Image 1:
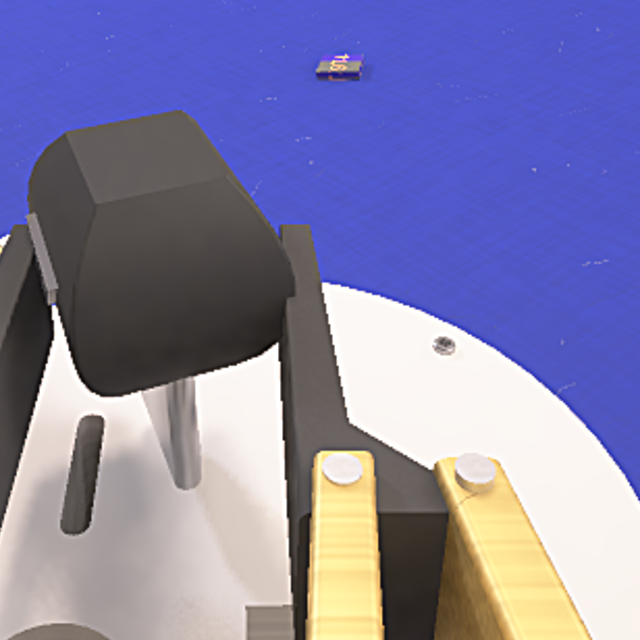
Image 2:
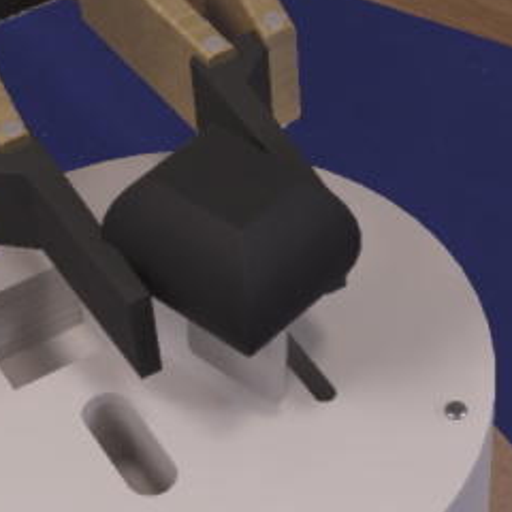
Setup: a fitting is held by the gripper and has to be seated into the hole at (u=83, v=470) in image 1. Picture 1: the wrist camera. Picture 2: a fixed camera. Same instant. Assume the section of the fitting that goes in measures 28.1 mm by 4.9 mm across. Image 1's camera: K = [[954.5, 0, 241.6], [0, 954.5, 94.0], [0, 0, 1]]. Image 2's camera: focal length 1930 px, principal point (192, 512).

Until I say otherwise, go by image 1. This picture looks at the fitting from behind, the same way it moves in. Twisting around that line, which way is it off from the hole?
Counterclockwise.
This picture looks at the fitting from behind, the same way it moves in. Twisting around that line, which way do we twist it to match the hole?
Clockwise.
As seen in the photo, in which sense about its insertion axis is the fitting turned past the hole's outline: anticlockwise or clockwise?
anticlockwise
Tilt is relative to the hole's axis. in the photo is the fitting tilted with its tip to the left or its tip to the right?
right
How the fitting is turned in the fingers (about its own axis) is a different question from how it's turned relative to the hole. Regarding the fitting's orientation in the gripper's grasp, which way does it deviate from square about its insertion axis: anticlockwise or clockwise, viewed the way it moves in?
Anticlockwise
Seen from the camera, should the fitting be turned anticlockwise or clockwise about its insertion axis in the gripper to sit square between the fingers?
Clockwise
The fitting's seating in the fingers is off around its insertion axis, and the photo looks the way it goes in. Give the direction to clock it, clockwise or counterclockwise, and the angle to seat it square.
clockwise, 20°
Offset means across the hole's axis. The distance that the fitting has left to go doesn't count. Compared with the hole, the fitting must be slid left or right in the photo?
Left
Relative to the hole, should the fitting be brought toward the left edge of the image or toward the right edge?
It should be brought toward the left edge.
